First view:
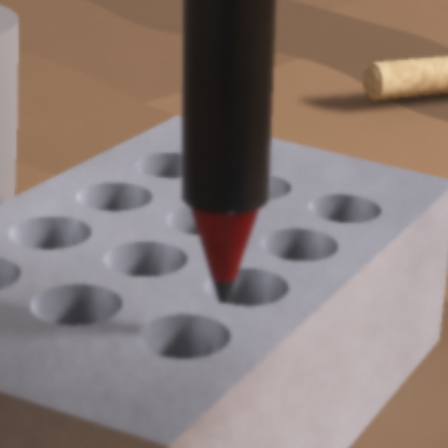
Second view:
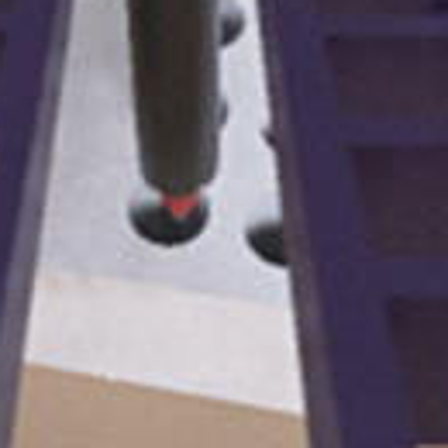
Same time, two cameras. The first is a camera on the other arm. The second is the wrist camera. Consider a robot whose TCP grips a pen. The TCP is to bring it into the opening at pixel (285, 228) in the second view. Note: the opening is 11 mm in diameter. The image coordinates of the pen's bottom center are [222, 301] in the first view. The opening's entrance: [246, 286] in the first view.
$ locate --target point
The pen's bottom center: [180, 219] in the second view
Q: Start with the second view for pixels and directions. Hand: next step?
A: Move the pen 13.4 mm to the right and 2.5 mm away from the viewer. Then slide it straight in.
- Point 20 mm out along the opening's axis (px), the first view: [253, 143]
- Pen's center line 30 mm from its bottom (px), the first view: [228, 62]
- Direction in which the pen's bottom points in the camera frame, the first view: [-0.09, 0.91, 0.41]
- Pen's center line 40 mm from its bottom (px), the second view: [174, 27]
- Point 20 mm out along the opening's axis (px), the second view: [294, 144]
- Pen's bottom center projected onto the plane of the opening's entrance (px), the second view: [180, 237]
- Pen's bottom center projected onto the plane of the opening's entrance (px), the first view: [221, 336]

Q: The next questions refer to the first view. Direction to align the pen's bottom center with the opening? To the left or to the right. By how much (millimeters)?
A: Right, 2.9 mm

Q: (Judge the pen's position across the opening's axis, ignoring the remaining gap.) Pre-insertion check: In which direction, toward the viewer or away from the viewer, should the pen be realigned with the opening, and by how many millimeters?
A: Away from the viewer, 13.3 mm

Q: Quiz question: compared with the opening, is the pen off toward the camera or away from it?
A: Toward it
